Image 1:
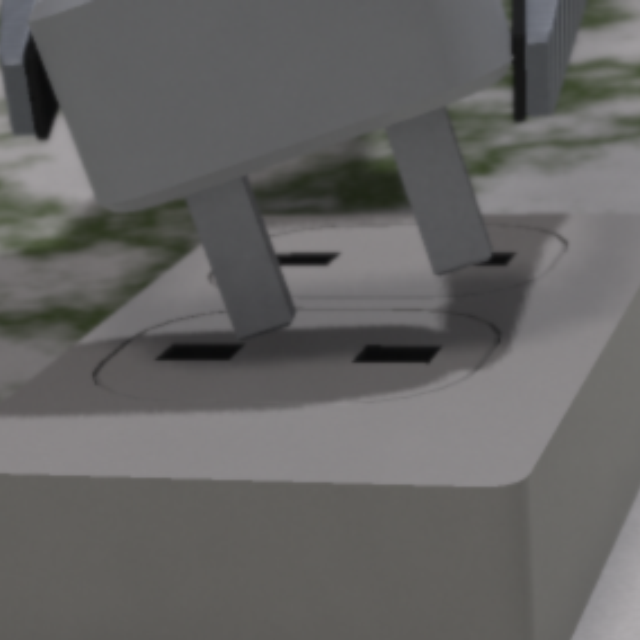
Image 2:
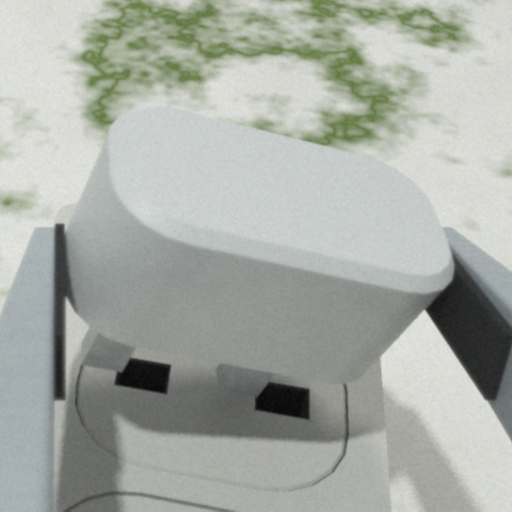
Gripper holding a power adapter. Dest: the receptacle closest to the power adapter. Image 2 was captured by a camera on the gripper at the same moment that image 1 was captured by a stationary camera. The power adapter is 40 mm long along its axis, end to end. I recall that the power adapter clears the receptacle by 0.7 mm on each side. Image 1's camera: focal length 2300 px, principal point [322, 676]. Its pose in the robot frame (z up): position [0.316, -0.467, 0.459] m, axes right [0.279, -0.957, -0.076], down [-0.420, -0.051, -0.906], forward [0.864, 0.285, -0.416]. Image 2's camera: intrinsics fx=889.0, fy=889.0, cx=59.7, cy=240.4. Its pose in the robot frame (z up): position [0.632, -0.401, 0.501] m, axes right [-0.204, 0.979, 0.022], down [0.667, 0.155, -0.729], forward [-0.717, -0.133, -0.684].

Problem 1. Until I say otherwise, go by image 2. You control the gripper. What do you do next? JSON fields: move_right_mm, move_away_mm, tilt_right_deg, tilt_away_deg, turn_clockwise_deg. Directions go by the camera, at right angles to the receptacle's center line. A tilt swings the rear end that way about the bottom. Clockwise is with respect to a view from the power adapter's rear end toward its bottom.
{"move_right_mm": 6.9, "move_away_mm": 3.3, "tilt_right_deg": -16, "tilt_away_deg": -1, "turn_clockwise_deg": 12}
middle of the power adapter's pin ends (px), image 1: [365, 297]
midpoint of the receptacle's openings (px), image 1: [297, 353]
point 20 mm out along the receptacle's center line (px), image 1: [282, 165]
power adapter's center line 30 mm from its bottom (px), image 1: [269, 20]
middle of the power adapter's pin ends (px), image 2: [168, 372]
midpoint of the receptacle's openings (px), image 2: [212, 386]
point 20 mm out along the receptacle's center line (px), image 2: [231, 300]
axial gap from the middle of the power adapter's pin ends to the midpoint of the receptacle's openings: 5 mm
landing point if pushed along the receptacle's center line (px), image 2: [165, 393]
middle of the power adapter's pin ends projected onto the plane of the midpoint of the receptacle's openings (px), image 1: [369, 345]
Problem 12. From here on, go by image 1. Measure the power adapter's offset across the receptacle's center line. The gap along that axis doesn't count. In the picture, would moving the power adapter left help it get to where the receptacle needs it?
Yes
